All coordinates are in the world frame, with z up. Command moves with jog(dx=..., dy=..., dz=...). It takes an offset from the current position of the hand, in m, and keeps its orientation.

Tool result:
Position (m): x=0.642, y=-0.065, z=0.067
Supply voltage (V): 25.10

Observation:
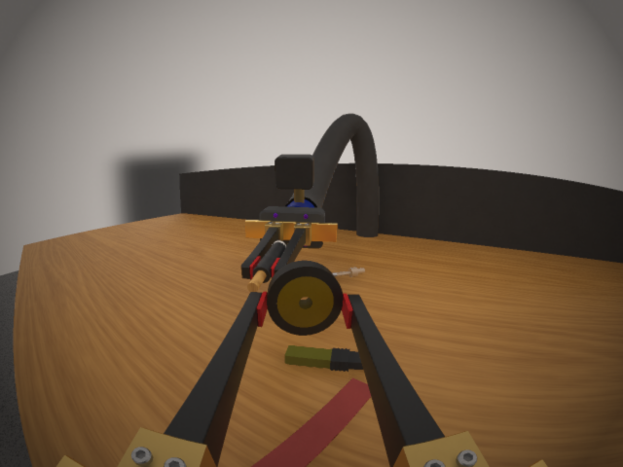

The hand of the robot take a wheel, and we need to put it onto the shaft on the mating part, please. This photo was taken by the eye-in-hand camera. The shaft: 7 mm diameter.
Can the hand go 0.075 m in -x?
jog(dx=-0.075, dy=0.000, dz=0.000)
